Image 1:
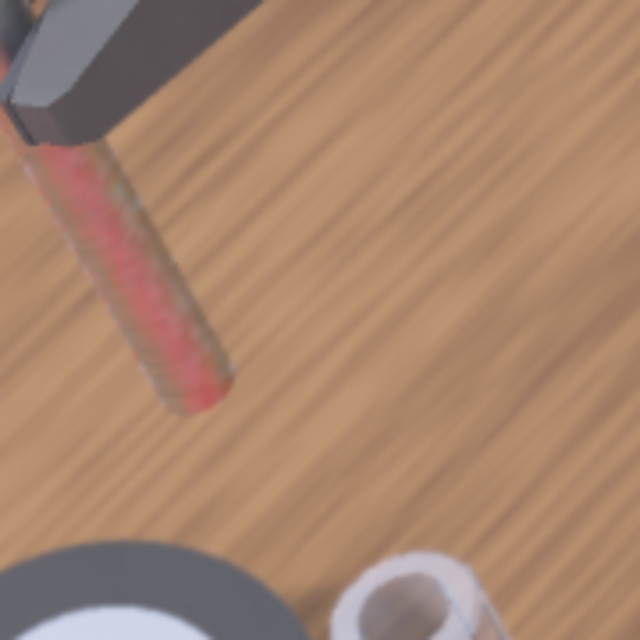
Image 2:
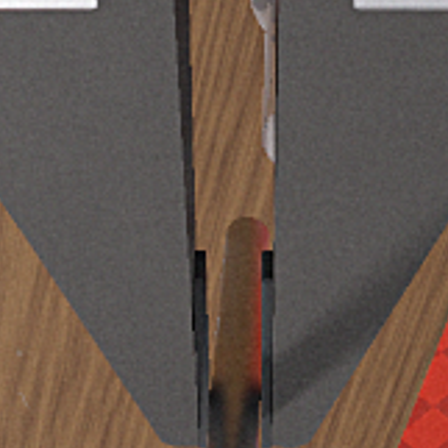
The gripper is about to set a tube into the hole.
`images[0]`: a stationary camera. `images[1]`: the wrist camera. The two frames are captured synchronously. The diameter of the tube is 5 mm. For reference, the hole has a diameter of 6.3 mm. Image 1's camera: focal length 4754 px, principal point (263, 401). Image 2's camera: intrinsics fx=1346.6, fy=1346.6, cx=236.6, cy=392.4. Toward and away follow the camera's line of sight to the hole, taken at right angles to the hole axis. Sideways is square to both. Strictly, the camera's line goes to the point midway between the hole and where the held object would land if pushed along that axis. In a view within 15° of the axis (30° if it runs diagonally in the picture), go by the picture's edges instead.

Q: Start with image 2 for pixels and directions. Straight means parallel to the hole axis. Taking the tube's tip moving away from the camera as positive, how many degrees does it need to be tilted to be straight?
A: -2°
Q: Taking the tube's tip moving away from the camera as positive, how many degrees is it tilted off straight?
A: 2°
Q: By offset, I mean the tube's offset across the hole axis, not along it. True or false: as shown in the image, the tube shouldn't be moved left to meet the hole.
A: True
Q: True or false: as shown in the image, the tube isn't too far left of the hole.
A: False
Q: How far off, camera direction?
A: 0.7 mm too close to the camera.
